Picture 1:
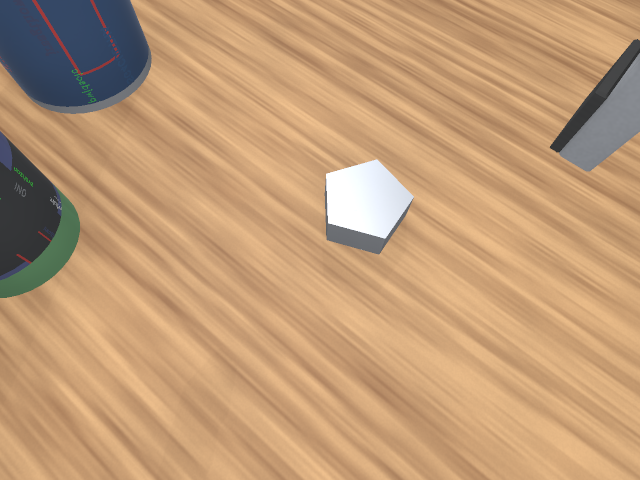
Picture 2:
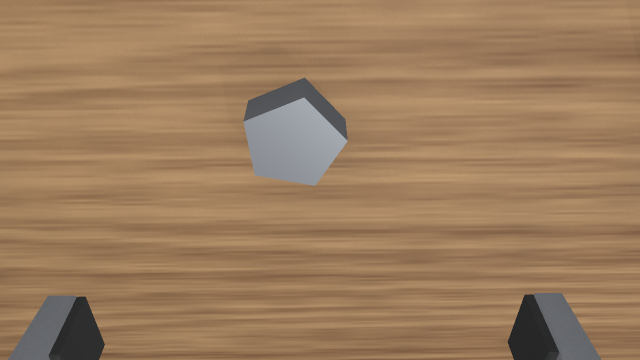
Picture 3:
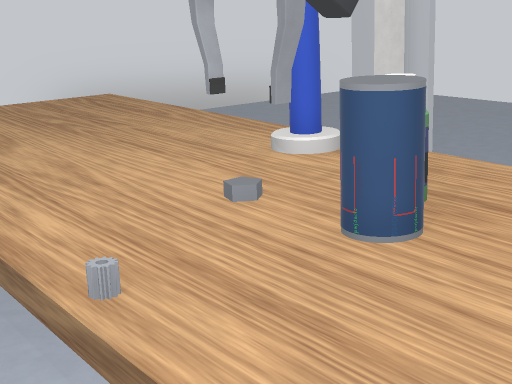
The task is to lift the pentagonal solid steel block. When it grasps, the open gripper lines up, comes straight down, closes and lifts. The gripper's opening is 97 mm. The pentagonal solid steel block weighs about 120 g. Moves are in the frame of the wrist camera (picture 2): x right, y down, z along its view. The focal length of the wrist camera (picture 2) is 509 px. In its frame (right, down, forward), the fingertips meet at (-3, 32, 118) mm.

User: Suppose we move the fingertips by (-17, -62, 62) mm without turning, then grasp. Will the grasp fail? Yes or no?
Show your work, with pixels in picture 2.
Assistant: Open fingertips: (126, 96) and (400, 96)
Their height above the table: 9 mm
Way in: clear.
The fingers overlap it by 6 mm from their tips.
They only catch its edge, so the first finger pushes it aside.
Answer: Yes

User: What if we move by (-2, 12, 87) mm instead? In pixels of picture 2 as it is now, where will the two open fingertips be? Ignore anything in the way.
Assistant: (185, 291) and (426, 290)

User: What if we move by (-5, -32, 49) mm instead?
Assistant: (146, 181) and (441, 180)

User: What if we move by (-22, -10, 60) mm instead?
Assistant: (109, 244) and (387, 243)
